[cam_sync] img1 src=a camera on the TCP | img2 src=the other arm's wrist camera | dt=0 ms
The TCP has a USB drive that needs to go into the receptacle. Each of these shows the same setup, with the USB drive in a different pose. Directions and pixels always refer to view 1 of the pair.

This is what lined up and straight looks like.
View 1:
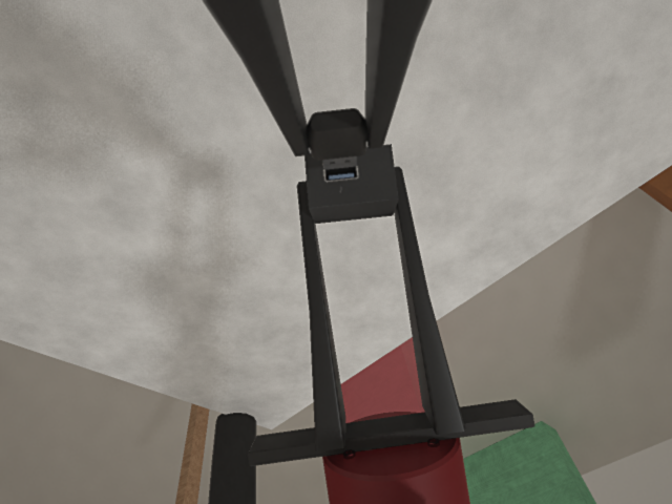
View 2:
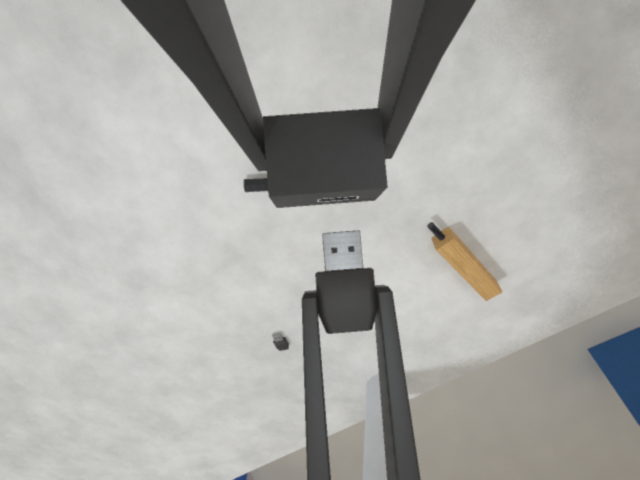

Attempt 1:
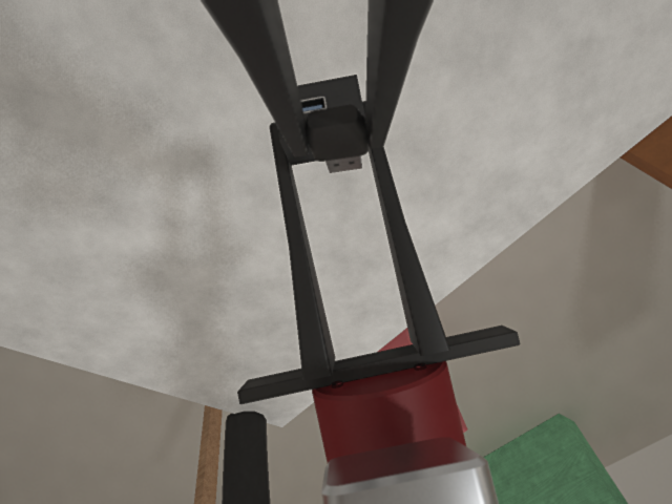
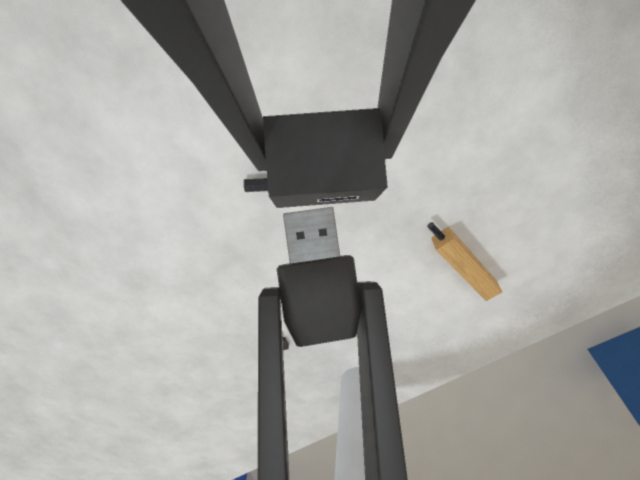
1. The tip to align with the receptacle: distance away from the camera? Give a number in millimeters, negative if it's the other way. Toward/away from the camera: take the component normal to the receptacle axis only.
31
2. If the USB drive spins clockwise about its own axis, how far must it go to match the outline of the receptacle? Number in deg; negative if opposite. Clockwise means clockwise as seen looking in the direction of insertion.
-4
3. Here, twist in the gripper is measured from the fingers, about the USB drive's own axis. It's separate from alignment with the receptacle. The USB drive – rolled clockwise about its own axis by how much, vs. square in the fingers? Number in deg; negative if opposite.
0
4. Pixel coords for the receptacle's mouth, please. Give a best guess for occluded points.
(309, 105)
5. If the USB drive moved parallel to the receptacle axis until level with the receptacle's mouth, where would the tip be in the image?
(346, 173)
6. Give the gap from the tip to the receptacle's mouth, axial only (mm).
7 mm

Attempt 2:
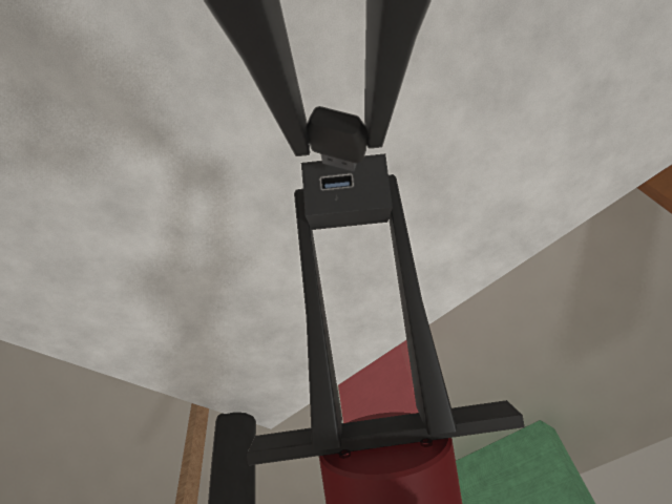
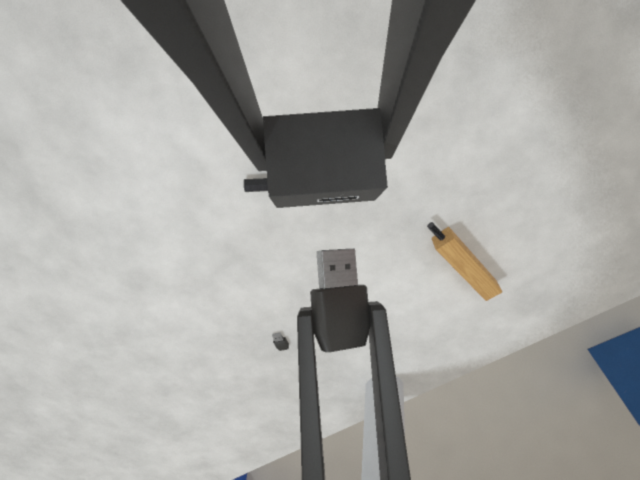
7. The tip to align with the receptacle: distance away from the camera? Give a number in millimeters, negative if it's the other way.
-2
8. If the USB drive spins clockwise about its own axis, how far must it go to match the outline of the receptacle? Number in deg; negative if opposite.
-22
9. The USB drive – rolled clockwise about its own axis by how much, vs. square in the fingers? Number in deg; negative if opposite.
22
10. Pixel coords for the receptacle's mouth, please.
(336, 182)
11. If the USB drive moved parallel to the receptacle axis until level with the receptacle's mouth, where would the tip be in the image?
(341, 177)
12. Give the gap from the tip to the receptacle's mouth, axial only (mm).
16 mm

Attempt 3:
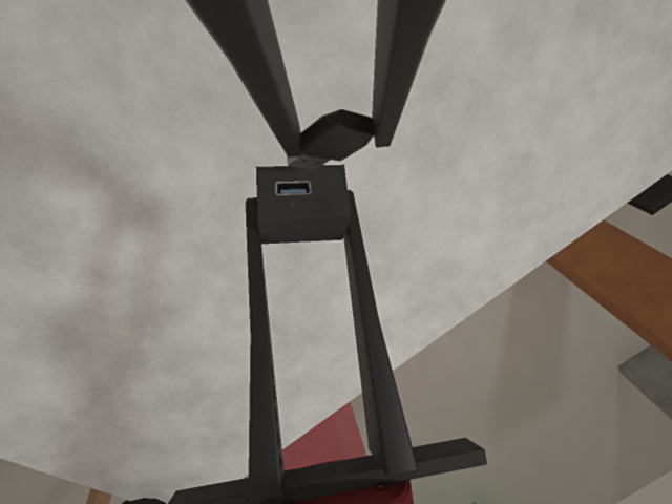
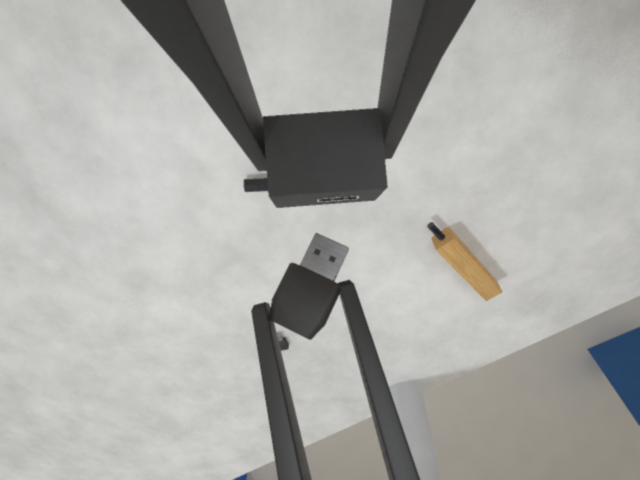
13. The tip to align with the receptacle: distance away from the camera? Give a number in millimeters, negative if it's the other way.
-3
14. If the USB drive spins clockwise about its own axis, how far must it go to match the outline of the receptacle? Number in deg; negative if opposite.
6
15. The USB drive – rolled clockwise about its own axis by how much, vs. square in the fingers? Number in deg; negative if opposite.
-3
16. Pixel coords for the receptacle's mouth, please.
(293, 188)
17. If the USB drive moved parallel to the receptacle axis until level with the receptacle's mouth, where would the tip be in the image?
(299, 181)
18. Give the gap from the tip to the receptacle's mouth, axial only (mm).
13 mm
